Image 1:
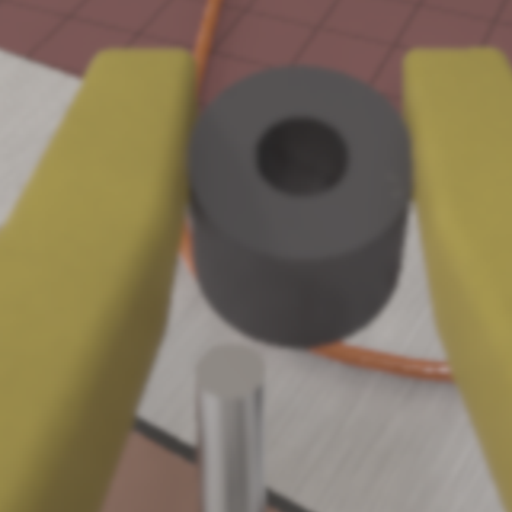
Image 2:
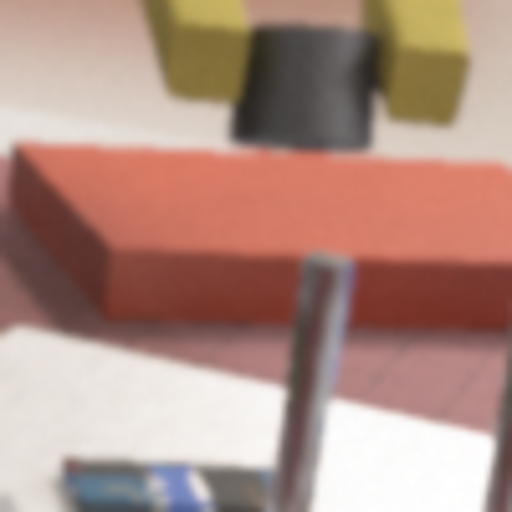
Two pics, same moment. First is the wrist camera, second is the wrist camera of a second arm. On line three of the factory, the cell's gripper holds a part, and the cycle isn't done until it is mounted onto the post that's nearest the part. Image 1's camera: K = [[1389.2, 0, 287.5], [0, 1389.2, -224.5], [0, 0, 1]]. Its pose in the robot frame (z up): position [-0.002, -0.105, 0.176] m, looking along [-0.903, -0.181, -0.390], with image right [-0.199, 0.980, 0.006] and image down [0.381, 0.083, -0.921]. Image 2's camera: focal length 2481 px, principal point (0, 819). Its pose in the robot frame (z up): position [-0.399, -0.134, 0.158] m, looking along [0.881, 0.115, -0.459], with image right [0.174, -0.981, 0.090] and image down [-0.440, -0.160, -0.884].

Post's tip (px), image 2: (329, 258)
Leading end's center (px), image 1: (297, 250)
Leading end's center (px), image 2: (299, 147)
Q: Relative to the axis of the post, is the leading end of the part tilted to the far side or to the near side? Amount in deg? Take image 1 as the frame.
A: Far side, 17°
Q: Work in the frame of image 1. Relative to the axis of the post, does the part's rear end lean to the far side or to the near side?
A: Near side
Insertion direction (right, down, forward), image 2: [-0.09, 0.88, 0.46]
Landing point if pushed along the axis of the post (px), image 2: (283, 254)
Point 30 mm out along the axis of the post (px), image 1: (226, 81)
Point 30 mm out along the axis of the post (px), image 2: (367, 8)
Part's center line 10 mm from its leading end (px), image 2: (306, 61)
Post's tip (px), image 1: (230, 370)
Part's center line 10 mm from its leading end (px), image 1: (300, 180)
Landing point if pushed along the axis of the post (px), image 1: (295, 370)
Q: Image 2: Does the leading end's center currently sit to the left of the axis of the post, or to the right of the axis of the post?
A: Left
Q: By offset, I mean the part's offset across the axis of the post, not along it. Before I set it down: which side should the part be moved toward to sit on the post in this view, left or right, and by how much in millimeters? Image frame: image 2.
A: Right, 5.6 millimeters
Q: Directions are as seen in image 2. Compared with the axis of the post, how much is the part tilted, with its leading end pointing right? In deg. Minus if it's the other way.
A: 4
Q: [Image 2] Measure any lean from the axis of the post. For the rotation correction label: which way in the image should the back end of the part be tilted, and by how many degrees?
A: Right, 4°
